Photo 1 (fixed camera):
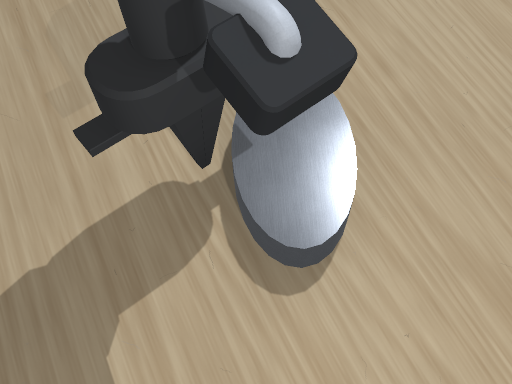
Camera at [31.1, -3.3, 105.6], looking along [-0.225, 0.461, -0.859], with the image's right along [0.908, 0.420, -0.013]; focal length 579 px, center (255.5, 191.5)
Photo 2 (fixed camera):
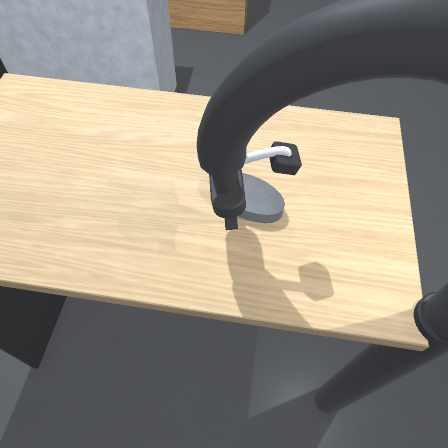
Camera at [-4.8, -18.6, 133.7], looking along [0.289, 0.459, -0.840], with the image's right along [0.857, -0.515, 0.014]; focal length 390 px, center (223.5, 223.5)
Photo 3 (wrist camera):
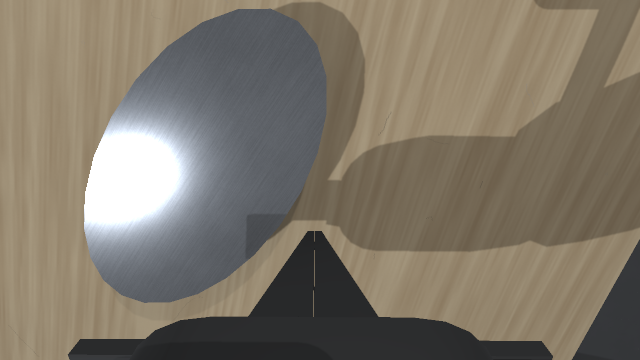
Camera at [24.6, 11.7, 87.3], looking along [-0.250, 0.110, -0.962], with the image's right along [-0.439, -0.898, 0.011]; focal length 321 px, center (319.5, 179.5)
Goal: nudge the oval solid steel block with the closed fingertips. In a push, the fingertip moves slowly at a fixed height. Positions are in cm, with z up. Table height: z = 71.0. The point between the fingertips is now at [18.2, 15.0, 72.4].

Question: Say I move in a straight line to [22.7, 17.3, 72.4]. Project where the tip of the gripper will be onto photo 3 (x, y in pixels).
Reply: [229, 180]

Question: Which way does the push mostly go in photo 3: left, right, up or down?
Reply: left

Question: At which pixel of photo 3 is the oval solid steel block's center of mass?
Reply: [210, 166]

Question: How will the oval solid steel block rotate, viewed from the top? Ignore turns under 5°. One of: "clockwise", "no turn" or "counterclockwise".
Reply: no turn

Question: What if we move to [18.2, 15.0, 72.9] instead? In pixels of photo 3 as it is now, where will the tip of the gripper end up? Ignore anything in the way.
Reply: [314, 240]
